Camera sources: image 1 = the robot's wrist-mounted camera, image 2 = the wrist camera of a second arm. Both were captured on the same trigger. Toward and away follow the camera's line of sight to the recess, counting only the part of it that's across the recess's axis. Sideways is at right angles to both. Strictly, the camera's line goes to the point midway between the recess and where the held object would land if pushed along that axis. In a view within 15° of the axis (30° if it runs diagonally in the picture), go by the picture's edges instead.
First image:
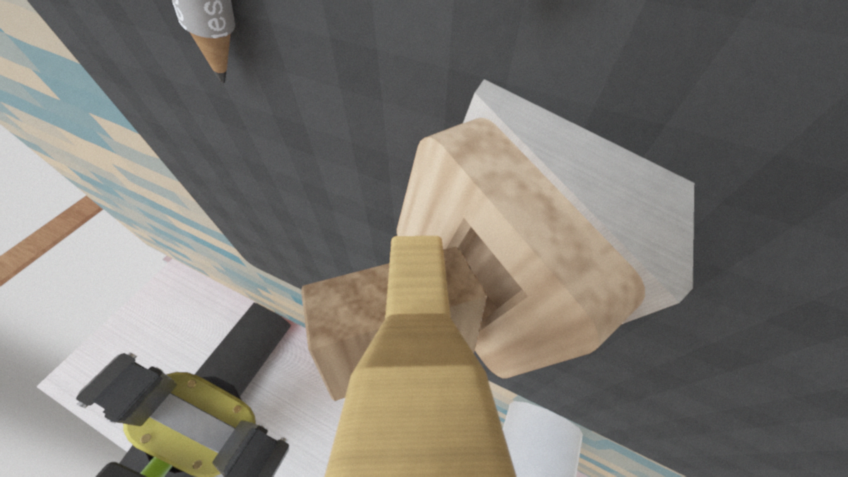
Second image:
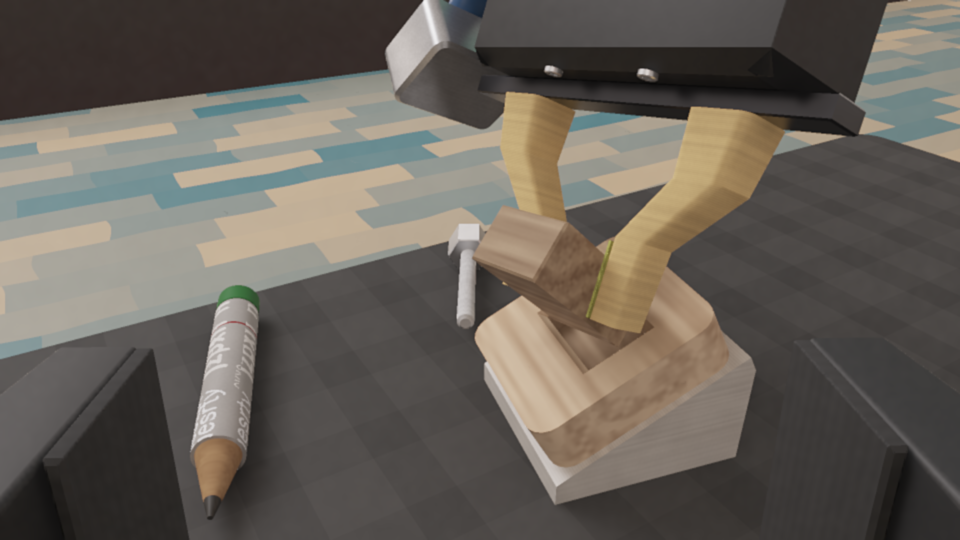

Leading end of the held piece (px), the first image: (467, 300)
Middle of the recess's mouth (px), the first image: (471, 281)
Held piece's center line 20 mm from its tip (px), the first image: (396, 322)
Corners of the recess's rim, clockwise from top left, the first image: (466, 227), (518, 292), (476, 324), (438, 273)
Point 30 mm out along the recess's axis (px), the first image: (377, 343)
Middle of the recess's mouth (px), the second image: (592, 319)
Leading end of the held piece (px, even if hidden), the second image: (600, 308)
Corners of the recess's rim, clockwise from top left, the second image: (544, 312), (597, 278), (644, 327), (586, 366)
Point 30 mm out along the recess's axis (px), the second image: (552, 246)
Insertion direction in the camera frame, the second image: [0.44, 0.69, 0.57]
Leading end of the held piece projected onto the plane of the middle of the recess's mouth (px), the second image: (604, 316)
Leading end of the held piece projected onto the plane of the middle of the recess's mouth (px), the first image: (477, 293)

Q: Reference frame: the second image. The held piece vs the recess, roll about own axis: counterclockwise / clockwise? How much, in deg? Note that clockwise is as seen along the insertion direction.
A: 20.5° counterclockwise

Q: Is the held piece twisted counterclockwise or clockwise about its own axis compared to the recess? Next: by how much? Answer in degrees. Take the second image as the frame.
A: 20.5° counterclockwise

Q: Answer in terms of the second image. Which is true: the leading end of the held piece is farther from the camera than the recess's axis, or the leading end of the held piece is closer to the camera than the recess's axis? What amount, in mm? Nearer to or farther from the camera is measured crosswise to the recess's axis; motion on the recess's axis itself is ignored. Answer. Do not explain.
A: 1.3 mm closer

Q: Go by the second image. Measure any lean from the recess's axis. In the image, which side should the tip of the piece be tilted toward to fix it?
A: Left

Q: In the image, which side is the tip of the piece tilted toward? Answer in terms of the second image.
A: Right

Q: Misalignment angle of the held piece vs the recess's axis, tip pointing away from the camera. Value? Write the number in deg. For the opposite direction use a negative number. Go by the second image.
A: 7.7
